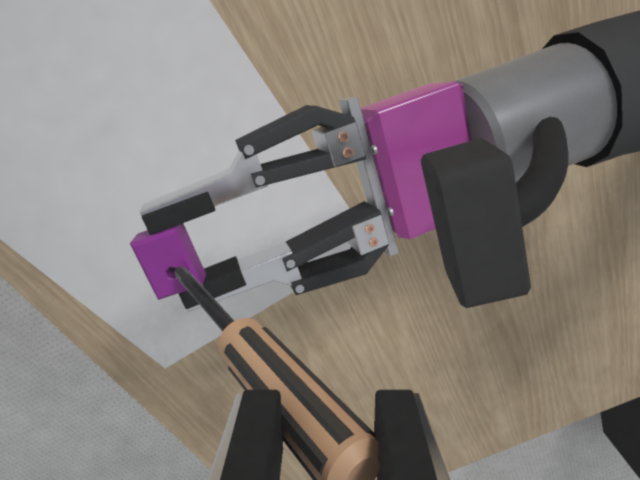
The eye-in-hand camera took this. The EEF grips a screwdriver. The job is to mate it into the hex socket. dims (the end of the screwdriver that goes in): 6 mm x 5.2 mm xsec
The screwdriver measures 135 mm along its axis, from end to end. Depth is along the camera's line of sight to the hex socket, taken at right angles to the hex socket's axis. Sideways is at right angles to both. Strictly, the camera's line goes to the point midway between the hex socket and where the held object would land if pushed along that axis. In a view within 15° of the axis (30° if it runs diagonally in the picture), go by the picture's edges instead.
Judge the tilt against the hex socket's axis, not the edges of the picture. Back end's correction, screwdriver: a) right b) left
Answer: b
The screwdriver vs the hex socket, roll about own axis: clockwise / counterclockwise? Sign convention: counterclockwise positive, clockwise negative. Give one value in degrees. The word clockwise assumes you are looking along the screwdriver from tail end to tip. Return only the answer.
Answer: -17
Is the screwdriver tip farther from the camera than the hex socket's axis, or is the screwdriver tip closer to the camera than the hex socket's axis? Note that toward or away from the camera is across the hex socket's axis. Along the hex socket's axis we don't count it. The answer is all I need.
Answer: closer
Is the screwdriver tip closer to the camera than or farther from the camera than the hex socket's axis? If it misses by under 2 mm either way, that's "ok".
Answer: closer
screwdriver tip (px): (180, 271)
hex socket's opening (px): (172, 273)
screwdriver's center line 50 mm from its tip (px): (222, 318)
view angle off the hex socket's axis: 27°
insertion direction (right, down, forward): [-0.11, -0.34, 0.93]
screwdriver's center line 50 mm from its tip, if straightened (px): (155, 327)
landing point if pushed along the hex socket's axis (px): (180, 270)
